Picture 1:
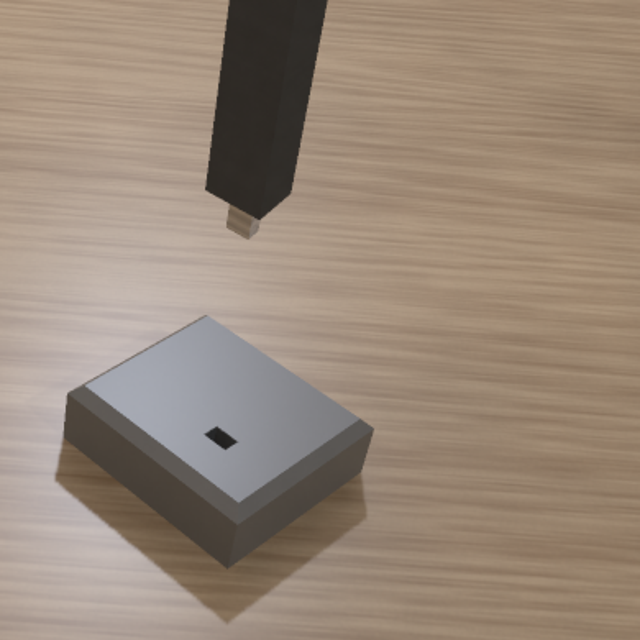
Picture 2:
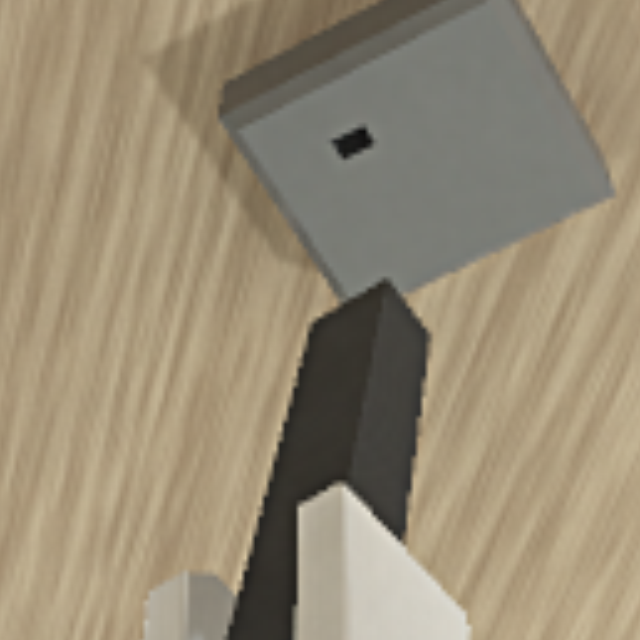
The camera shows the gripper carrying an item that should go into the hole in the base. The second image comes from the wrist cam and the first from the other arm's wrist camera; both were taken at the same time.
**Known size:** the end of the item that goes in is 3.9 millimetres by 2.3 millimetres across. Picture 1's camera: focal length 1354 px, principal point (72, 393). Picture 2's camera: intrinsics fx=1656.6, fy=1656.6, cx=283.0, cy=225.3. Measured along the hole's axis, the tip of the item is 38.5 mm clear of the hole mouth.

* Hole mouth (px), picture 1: (220, 438)
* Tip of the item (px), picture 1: (242, 229)
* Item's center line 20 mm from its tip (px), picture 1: (260, 113)
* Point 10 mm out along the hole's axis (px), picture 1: (230, 390)
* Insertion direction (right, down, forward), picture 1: [-0.07, 0.74, 0.66]
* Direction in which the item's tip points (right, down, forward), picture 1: [-0.02, 0.66, 0.75]
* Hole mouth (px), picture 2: (353, 143)
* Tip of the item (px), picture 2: (377, 296)
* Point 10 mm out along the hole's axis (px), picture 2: (353, 181)
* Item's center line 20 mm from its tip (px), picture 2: (356, 398)
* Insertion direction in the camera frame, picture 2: [0.03, -0.49, 0.87]
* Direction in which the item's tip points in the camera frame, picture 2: [0.14, -0.42, 0.90]
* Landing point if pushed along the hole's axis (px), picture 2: (370, 127)
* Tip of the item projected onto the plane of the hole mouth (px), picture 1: (204, 430)
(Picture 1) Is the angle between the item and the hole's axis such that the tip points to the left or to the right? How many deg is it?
1° right
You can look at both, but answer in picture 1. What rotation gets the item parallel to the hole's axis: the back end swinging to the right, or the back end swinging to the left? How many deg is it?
1° right
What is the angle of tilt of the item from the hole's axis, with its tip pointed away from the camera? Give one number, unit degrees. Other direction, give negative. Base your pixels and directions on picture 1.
8
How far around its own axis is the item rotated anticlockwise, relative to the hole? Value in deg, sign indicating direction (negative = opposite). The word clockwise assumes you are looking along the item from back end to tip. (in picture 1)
7
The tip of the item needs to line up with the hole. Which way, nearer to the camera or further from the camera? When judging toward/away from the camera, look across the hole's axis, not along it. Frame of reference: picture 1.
Nearer
